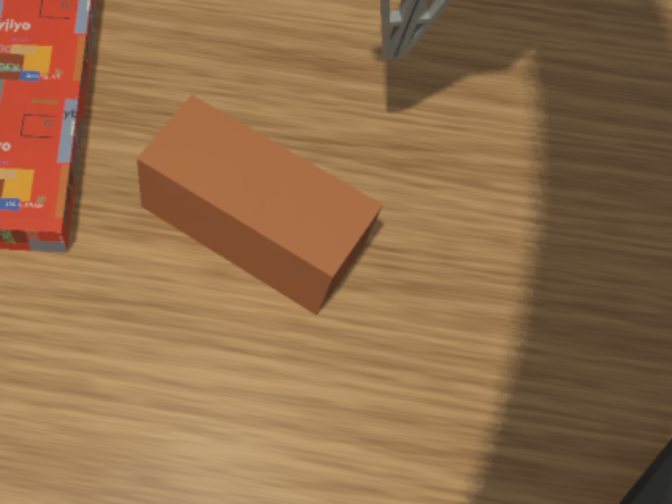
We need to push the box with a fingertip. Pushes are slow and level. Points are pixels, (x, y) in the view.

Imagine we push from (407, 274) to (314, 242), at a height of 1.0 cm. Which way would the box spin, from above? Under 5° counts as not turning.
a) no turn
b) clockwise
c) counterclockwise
a
